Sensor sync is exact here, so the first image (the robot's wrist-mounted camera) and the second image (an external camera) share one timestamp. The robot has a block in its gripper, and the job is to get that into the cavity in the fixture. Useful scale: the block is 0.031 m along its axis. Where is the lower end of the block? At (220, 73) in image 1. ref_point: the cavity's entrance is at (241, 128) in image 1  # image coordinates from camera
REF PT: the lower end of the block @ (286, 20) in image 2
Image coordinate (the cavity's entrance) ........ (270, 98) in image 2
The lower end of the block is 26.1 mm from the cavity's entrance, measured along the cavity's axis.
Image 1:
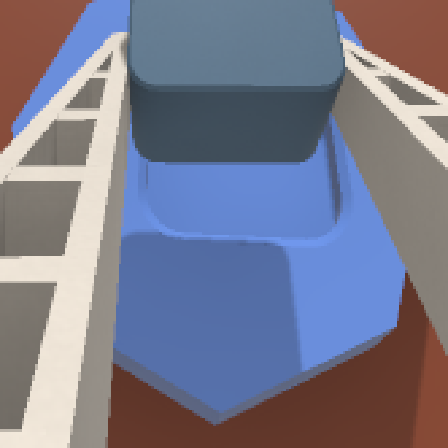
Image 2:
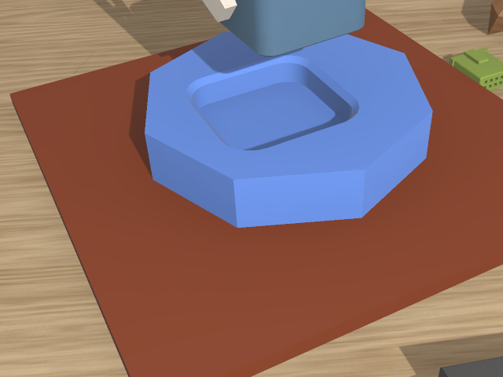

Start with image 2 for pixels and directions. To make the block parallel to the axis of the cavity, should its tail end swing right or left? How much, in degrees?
0°
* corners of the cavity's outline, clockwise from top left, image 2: (183, 86), (296, 53), (363, 111), (238, 153)
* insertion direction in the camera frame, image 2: [0.05, 0.77, 0.64]
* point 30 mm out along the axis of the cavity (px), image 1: (253, 67)

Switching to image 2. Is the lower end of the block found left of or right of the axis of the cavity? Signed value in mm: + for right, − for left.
5.9

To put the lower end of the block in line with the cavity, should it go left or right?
left
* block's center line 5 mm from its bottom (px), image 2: (286, 5)
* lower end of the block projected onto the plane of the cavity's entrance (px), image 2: (288, 93)
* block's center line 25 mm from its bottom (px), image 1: (228, 8)
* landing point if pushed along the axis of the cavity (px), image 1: (214, 125)

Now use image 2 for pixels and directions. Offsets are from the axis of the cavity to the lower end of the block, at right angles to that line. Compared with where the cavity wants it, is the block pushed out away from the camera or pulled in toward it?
Pushed out

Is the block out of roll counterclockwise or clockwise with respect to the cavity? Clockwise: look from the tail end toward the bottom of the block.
counterclockwise

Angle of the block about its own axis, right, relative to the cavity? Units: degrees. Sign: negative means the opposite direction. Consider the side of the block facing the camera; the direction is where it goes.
2
